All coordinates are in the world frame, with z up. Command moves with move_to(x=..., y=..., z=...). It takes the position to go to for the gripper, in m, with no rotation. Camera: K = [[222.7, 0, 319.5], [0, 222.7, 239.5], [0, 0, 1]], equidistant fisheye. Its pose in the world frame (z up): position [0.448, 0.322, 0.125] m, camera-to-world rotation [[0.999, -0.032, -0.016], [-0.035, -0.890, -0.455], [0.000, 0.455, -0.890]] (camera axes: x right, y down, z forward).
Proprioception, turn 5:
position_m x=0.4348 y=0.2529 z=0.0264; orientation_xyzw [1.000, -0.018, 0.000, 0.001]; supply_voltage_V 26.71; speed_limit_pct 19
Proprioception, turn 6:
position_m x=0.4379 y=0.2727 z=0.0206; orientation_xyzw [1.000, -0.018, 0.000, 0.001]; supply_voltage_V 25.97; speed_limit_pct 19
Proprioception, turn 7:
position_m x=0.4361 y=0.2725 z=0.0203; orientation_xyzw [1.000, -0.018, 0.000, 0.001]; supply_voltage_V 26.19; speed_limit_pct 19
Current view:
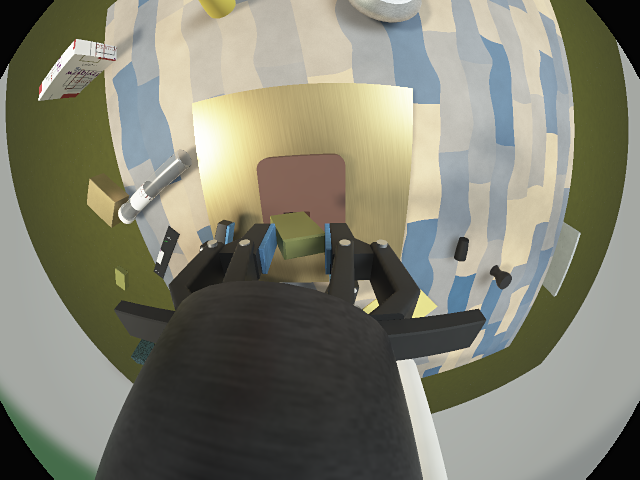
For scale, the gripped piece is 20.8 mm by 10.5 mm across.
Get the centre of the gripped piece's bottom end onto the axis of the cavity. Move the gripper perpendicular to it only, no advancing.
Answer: move_to(x=0.4364, y=0.2554, z=0.0203)

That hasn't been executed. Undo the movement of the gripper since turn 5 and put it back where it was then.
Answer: move_to(x=0.4348, y=0.2529, z=0.0264)
